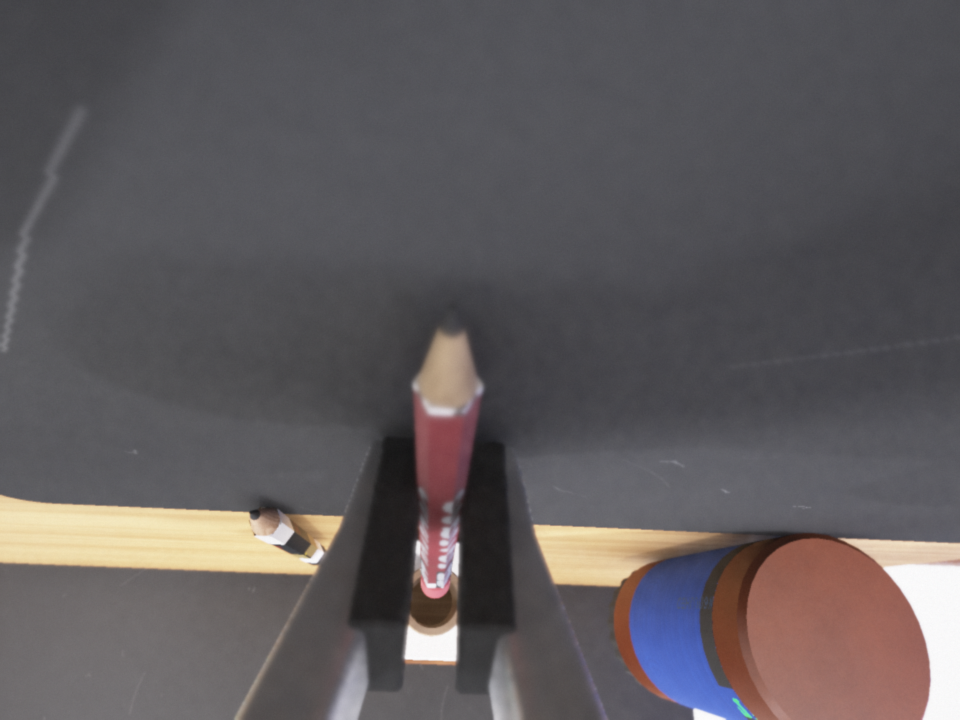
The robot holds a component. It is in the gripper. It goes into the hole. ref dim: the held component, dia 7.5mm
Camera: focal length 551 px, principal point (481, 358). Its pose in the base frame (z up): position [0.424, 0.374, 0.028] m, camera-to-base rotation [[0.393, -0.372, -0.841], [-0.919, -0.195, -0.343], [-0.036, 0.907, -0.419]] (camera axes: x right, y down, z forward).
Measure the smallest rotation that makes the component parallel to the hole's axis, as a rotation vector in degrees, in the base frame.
[3, -9, -2]

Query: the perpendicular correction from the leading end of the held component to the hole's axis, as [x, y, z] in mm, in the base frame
[-0.1, 0.3, 3.9]

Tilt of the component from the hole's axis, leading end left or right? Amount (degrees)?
Right, 1 degree

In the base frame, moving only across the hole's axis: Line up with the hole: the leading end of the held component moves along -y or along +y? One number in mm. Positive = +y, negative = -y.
0.3

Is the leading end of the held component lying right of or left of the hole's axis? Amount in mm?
Right, 0.4 mm

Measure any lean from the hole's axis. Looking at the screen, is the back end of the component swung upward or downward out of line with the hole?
upward

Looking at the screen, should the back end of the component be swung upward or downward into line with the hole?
downward

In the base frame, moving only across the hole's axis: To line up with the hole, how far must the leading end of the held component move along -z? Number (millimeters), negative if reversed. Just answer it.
-3.9

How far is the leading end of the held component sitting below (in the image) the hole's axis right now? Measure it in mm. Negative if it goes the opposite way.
-3.9

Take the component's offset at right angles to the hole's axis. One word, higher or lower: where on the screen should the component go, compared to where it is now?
lower
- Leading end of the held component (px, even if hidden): (435, 583)
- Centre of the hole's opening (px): (433, 599)
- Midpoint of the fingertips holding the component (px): (442, 473)
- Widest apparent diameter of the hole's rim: 56 px
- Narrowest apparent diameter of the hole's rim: 51 px
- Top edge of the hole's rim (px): (433, 572)
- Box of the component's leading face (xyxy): [425, 573, 445, 594]

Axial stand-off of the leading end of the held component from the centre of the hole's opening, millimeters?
Can't tell exactly when looking along the axis: about 0 to 15 mm. A side view would settle it.
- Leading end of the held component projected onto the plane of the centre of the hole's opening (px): (435, 584)
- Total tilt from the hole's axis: 9 degrees
